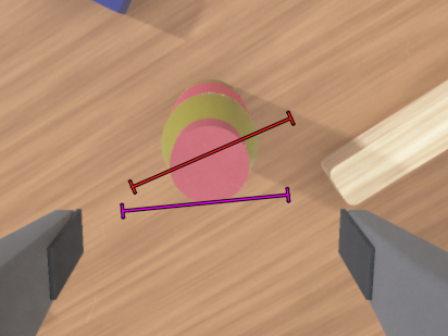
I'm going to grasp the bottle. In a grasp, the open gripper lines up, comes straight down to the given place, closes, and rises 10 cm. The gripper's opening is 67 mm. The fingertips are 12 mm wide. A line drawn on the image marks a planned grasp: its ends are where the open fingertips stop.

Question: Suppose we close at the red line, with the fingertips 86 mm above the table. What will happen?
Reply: It's held firmly, and lifts cleanly.
